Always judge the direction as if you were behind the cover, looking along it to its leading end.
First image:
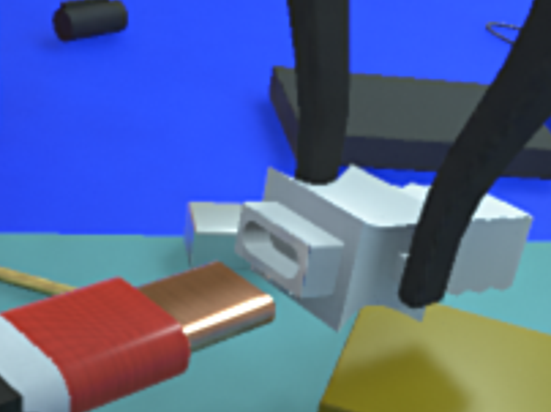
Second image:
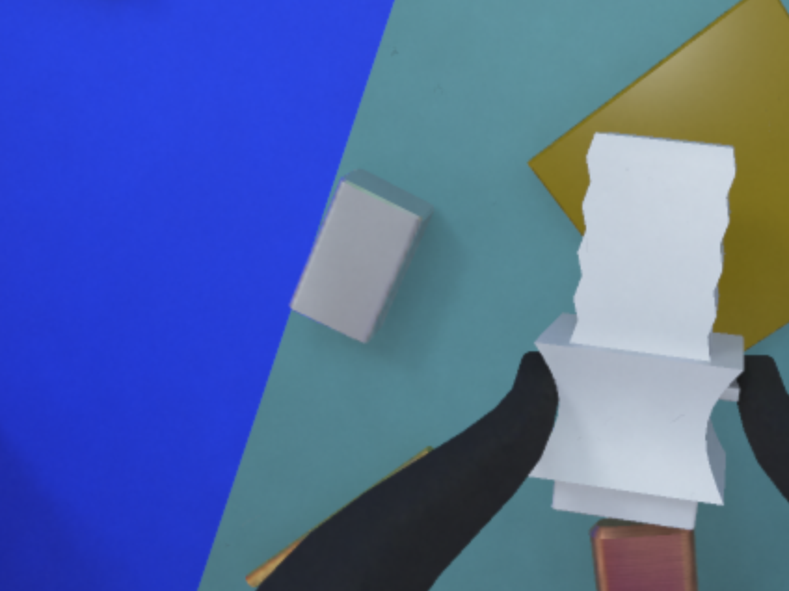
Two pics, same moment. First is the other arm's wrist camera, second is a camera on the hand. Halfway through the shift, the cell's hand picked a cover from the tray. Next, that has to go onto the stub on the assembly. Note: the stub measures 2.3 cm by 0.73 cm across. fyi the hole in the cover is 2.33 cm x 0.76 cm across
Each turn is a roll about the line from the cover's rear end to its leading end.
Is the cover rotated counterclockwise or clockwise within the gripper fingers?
Clockwise
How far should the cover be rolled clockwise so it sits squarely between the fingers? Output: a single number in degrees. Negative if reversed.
-6
